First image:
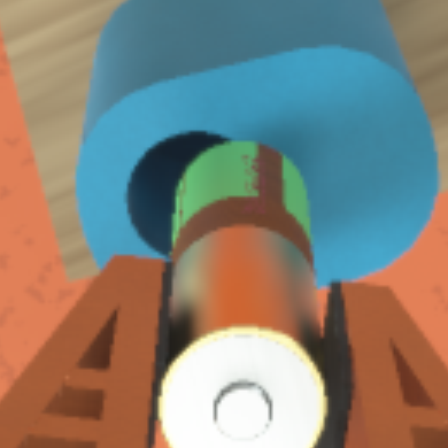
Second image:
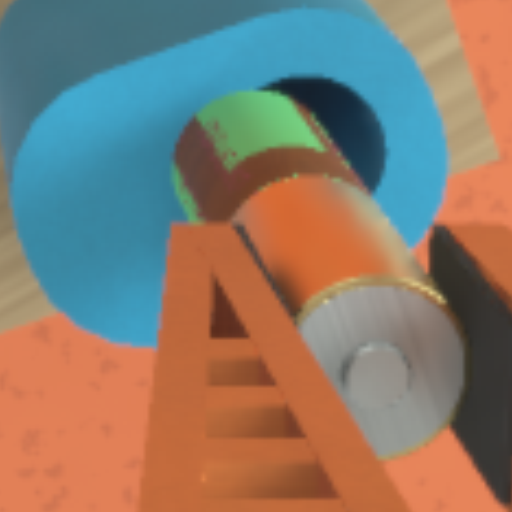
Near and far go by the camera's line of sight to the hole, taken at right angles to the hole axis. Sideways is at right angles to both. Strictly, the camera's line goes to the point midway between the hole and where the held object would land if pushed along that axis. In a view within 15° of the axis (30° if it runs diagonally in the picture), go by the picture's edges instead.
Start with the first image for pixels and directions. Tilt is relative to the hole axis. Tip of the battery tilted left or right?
Right

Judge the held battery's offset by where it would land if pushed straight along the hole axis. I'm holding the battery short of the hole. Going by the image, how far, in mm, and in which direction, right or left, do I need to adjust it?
5 mm, left

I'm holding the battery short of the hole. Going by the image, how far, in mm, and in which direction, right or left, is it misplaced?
5 mm, right
